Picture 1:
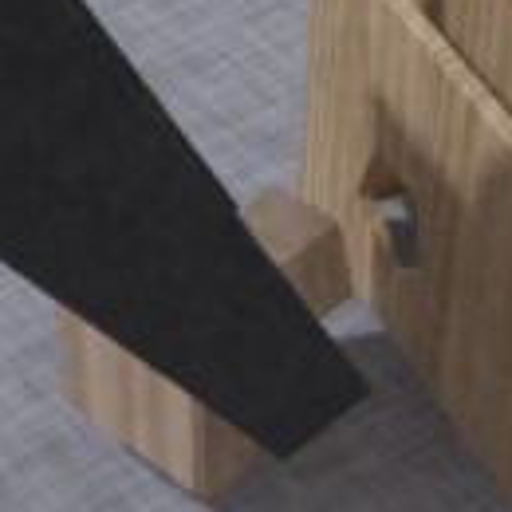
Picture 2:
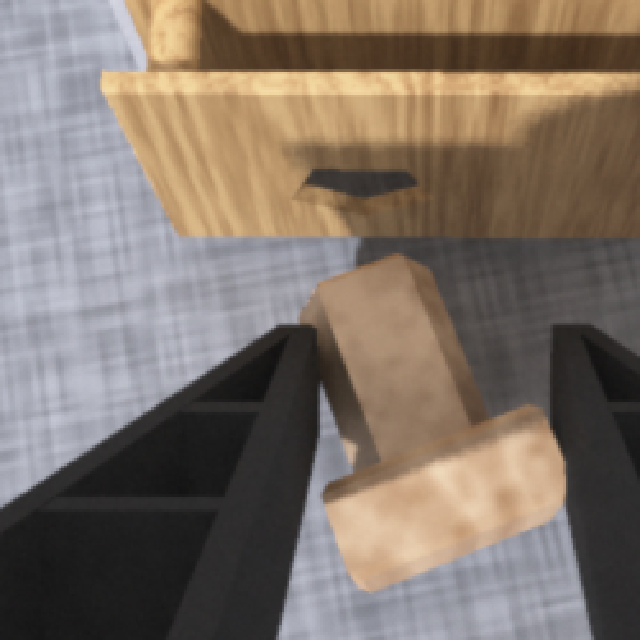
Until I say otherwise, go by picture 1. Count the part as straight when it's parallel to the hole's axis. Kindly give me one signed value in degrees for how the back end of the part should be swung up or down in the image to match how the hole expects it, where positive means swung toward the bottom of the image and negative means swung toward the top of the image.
-16°
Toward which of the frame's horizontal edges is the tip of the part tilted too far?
Toward the top edge
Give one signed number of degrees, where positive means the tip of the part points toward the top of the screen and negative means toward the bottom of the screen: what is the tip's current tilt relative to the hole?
16
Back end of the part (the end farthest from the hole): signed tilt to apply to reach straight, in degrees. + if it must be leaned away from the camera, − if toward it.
15°
